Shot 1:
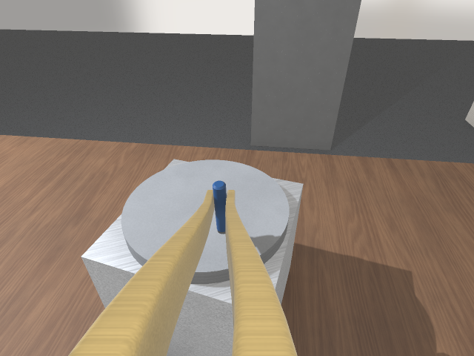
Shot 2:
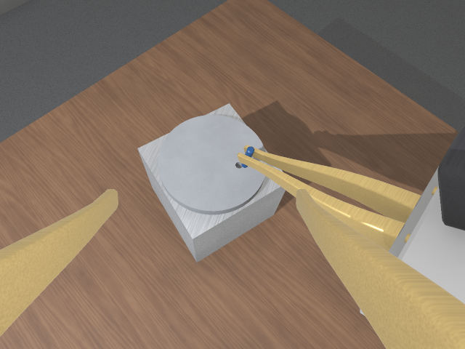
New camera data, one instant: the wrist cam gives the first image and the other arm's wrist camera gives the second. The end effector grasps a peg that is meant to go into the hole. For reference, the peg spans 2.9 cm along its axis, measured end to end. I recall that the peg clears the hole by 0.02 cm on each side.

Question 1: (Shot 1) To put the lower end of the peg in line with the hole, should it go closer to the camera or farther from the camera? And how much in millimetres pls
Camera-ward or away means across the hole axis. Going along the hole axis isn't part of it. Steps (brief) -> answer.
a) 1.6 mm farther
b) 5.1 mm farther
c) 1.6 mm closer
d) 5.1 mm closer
Shot 1: bottom at (222, 228), hole at (223, 229)
Shot 2: bottom at (244, 165), hole at (239, 165)
Let g be the gap along the axis, d the offset away from shot 1's camera, and s the offset to the right in shot 1
s ≈ -0.3 mm
In shot 1 it looks 0.6 mm out along the axis: 0.7 g + 0.71 d = 0.6
In shot 2 it looks 4.5 mm across the axis (right is positive): -0.9 d + 0.44 s = 4.5
Solving: g = 6.1 mm, d = -5.1 mm
Final answer: b
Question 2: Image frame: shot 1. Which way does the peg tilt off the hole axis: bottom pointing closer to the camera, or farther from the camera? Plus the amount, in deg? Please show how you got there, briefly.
If it were straight, the peg would be seen about 45° from end-on
It's seen about 39° from end-on
Its top leans 45 - 39 = 6° closer to the camera, so its bottom points farther from the camera
Final answer: farther, 6°
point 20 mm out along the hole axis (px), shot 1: (221, 199)
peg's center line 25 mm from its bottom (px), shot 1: (219, 190)
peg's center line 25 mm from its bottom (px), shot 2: (249, 151)
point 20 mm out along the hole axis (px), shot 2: (240, 153)
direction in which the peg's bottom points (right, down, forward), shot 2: [-0.11, 0.37, 0.92]
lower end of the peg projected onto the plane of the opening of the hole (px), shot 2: (244, 168)
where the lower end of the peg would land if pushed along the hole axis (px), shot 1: (223, 237)
